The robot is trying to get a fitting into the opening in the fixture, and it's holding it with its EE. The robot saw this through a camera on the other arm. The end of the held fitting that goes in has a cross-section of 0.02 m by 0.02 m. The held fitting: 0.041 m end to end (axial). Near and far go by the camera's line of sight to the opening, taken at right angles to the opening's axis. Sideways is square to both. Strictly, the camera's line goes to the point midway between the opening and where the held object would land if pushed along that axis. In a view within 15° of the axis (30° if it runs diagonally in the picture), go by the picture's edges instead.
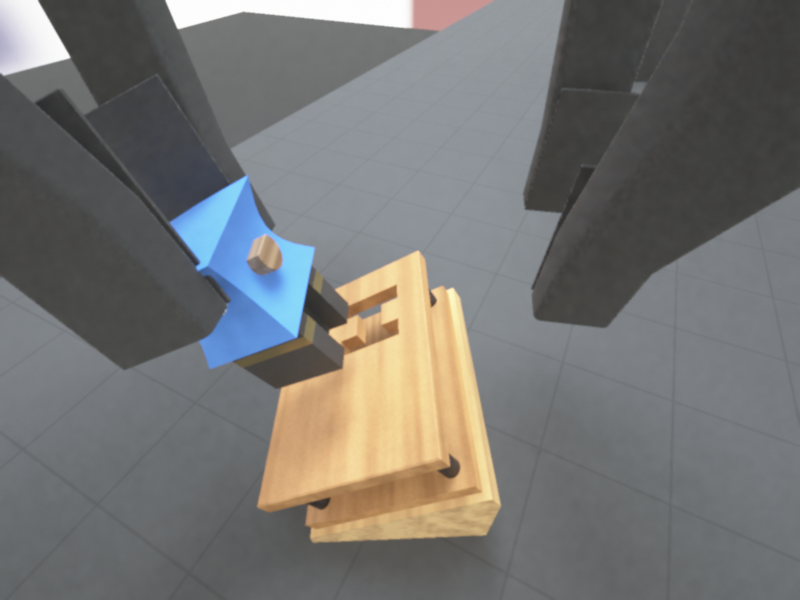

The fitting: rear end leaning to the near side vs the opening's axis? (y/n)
yes
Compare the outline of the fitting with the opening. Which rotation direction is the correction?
Counterclockwise
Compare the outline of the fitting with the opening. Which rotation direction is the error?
Clockwise
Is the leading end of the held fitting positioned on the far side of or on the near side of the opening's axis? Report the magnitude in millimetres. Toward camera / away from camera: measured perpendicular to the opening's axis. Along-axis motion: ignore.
near side, 9 mm
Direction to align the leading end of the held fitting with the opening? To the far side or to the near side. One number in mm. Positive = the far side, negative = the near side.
9
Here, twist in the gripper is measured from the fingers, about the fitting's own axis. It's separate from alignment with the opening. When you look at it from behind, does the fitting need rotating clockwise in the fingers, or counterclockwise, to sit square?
counterclockwise
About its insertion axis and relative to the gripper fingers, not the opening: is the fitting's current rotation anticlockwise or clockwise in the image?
clockwise
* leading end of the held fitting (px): [315, 346]
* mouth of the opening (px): [369, 319]
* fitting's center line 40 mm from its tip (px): [188, 242]
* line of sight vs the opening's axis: 51.8°
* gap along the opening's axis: 14 mm
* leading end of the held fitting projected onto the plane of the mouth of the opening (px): [346, 371]
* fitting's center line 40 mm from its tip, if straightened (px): [186, 240]
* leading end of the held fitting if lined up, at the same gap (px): [342, 292]
